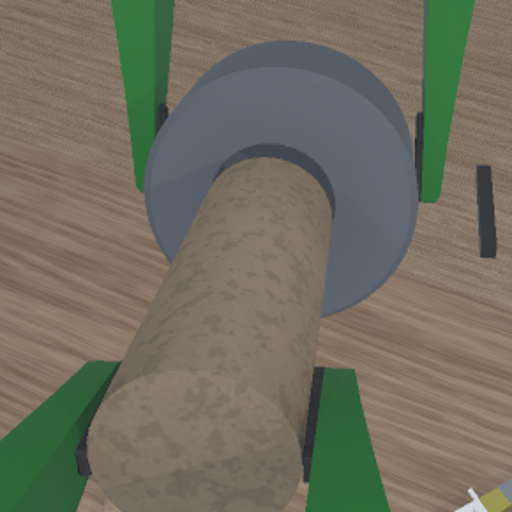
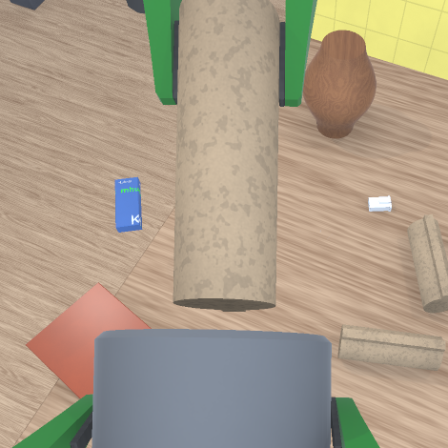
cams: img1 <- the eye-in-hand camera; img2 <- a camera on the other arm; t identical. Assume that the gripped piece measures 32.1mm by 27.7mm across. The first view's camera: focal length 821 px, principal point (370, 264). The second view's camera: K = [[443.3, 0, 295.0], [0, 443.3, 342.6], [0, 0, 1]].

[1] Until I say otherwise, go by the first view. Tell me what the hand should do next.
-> It's lined up and straight, so guide it straight in.
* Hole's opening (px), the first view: (272, 203)
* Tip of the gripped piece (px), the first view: (268, 218)
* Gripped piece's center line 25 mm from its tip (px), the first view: (252, 271)
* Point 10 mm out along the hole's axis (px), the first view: (267, 221)
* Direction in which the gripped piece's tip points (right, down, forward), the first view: [0.01, -0.44, 0.90]
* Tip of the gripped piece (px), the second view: (225, 304)
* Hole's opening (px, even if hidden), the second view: (224, 335)
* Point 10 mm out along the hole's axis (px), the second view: (225, 299)
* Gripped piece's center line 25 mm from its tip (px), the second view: (226, 214)
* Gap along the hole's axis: 8.4 mm
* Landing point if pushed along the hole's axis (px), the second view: (224, 335)
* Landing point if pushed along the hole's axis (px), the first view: (272, 203)
